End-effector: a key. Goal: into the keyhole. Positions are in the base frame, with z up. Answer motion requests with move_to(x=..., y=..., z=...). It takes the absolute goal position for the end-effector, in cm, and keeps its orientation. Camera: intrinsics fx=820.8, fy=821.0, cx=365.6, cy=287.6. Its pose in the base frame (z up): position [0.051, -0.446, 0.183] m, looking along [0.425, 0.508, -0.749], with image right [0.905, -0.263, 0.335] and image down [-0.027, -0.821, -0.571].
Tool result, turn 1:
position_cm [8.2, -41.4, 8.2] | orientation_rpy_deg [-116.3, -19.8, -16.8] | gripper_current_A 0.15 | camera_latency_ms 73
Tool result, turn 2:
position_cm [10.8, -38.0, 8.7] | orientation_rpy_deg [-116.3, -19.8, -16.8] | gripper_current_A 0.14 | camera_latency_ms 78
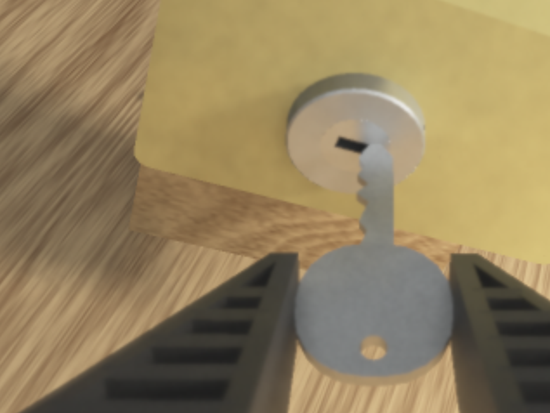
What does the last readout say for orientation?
[-116.3, -19.8, -16.8]
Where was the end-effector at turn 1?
[8.2, -41.4, 8.2]
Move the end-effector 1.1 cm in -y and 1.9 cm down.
move_to(x=10.8, y=-39.1, z=6.8)
